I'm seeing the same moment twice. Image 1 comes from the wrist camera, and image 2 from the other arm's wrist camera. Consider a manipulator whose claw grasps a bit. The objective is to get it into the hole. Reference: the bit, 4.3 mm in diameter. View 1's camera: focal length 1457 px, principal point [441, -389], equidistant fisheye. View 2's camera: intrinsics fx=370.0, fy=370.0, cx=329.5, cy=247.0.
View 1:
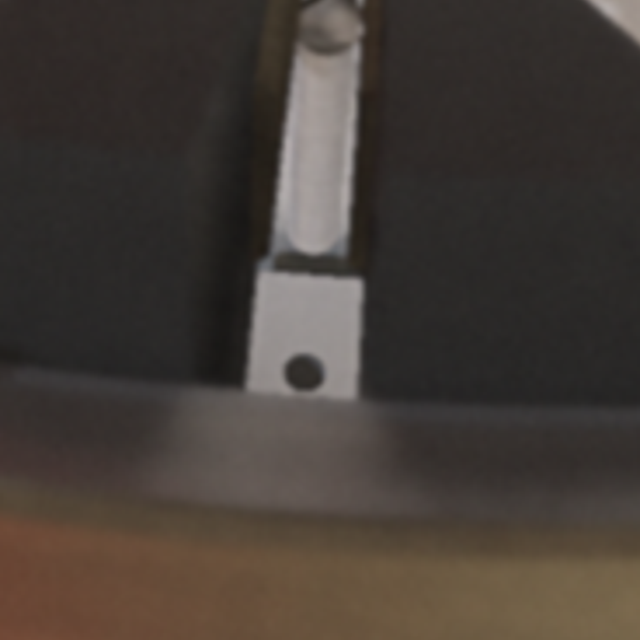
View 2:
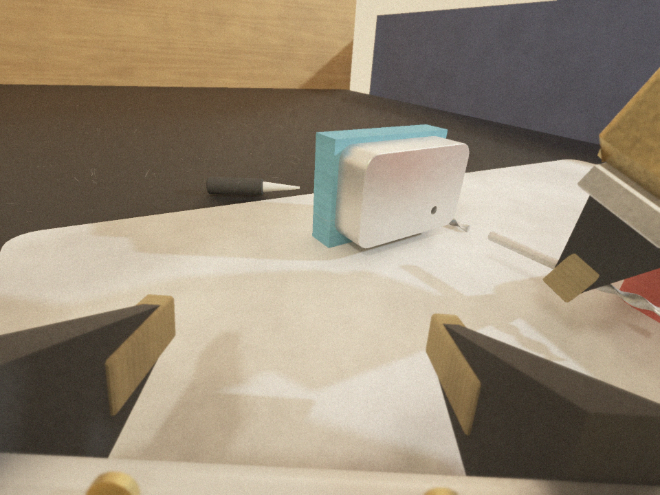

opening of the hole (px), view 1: [304, 372]
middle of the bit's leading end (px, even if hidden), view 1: [313, 233]
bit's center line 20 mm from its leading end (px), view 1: [321, 113]
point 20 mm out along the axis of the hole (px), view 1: [308, 296]
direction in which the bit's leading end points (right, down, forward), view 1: [-0.10, 0.77, 0.62]
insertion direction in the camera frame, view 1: [-0.10, 0.77, 0.62]
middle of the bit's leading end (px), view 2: [490, 235]
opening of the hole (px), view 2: [434, 210]
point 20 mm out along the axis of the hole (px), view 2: [465, 224]
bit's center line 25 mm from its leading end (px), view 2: [543, 259]
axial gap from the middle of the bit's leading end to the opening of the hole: 33.7 mm
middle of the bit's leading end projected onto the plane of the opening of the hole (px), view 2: [434, 210]
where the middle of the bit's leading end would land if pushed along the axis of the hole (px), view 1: [304, 373]
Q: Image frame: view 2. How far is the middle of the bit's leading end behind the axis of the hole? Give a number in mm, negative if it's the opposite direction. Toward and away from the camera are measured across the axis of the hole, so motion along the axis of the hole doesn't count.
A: -0.1
